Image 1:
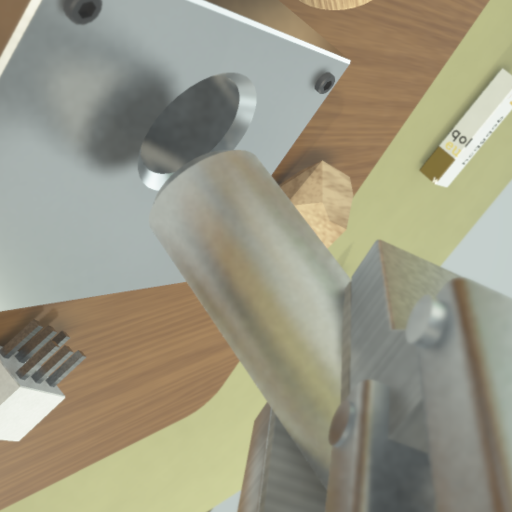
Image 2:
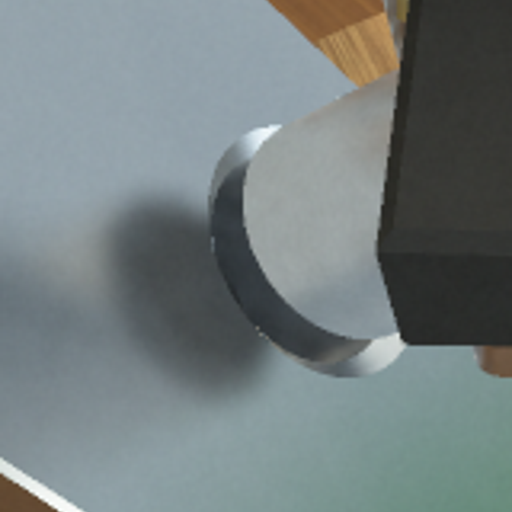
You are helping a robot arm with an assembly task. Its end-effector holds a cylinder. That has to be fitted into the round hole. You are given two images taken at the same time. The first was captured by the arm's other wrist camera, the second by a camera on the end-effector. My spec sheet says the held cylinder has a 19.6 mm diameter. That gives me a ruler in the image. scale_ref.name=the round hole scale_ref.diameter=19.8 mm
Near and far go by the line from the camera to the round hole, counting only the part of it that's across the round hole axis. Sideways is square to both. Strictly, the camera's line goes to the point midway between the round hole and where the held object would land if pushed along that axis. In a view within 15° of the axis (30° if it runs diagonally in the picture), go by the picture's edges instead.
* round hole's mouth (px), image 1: (200, 133)
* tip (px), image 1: (199, 185)
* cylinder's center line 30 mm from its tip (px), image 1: (309, 338)
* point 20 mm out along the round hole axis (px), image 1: (283, 214)
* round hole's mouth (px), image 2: (319, 251)
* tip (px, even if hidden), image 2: (331, 234)
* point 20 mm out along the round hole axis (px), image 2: (485, 178)
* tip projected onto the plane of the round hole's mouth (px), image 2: (270, 262)
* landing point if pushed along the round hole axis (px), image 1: (169, 155)
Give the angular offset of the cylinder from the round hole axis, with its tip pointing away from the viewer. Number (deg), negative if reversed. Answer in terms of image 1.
1
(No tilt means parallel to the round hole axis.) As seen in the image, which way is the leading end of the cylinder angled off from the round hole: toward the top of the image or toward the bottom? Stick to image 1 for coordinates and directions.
top
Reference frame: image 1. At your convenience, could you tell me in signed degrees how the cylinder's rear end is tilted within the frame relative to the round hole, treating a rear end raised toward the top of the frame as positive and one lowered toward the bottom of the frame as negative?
-8°
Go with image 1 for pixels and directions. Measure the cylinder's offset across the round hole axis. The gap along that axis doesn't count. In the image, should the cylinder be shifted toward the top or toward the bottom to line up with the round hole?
Toward the top
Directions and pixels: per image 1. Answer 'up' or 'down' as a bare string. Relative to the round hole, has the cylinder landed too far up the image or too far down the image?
down
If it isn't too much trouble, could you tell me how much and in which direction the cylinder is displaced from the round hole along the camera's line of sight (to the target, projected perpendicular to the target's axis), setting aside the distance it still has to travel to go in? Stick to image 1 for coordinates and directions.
1.7 mm toward the camera
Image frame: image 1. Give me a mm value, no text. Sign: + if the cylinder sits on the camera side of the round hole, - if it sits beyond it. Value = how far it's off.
1.7
